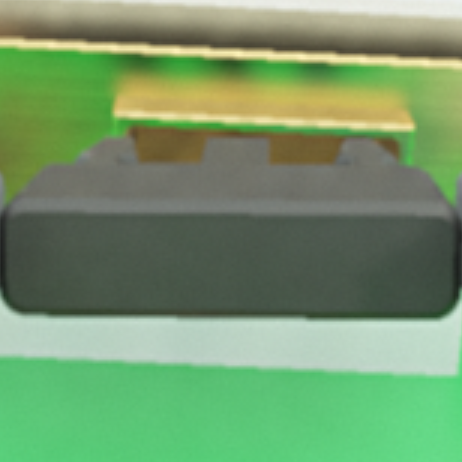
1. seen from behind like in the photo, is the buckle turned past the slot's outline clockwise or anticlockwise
anticlockwise

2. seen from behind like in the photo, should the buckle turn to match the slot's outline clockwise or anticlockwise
clockwise

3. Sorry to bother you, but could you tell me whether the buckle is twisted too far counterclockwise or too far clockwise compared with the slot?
Counterclockwise

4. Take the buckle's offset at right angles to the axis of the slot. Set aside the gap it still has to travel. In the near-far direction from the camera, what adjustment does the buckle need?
Move it farther from the camera.

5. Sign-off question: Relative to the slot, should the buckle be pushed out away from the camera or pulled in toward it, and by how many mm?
Out away from the camera, 5.3 mm

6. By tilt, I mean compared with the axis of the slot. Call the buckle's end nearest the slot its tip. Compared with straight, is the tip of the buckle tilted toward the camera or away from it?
The tip is tilted 8.8° away from the camera.

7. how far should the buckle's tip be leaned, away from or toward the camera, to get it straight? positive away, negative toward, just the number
-8.8°

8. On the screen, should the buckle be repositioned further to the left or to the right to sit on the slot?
It should be repositioned further to the right.

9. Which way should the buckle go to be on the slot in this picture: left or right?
right

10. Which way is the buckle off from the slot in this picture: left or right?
left
